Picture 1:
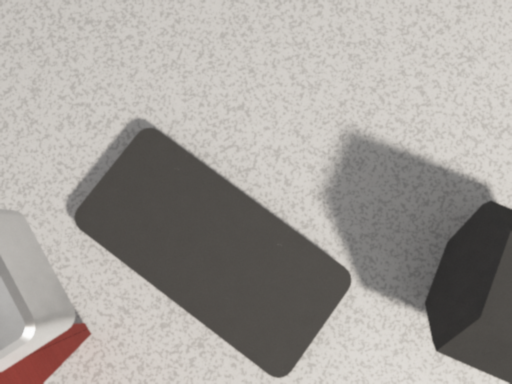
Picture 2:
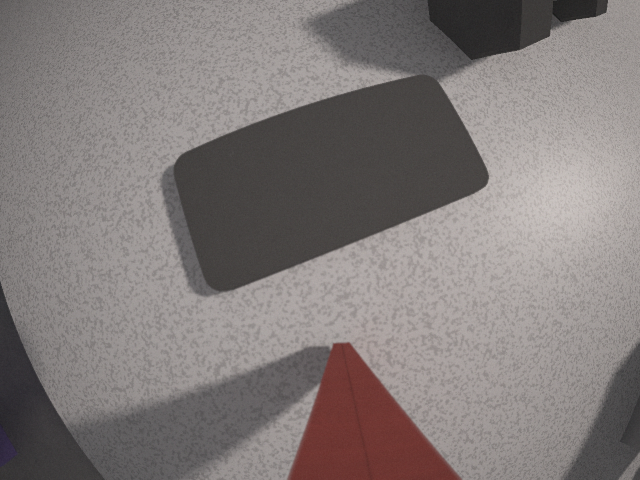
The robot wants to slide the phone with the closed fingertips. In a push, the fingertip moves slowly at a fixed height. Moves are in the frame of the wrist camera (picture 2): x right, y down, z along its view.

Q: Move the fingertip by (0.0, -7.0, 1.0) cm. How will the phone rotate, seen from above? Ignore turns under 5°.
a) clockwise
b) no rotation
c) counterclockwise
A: b
